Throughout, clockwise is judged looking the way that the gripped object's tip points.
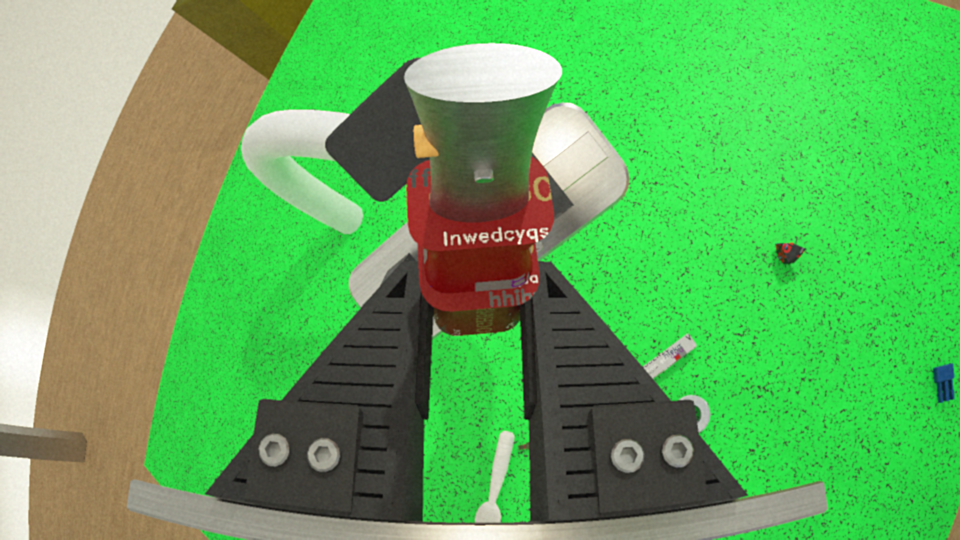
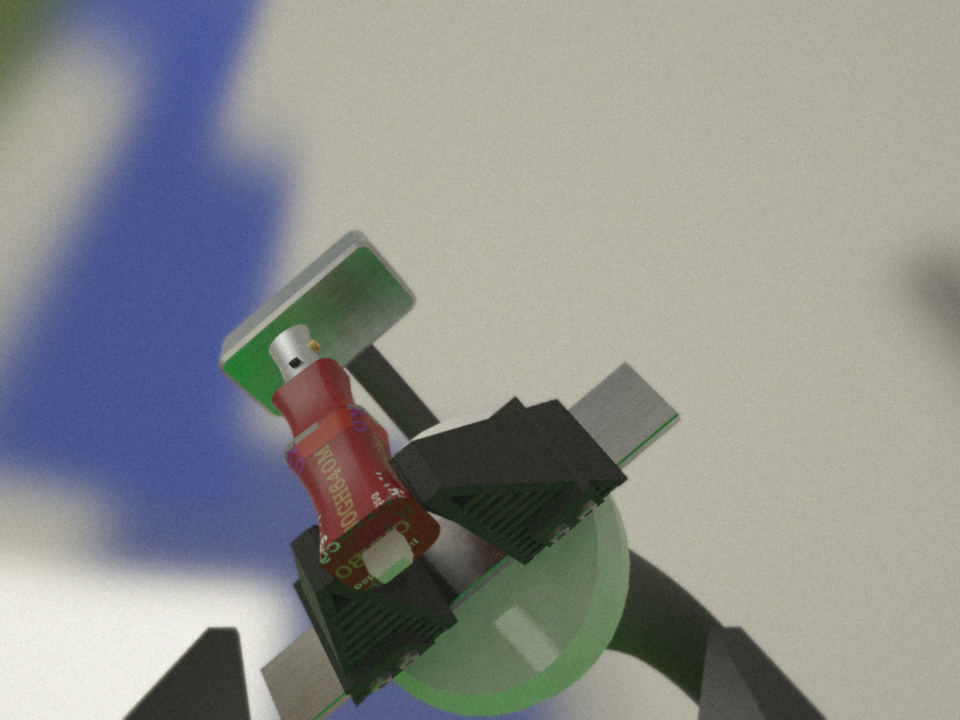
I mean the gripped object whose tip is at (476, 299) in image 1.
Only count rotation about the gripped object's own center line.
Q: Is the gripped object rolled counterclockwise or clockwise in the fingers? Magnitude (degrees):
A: counterclockwise, 5.1°
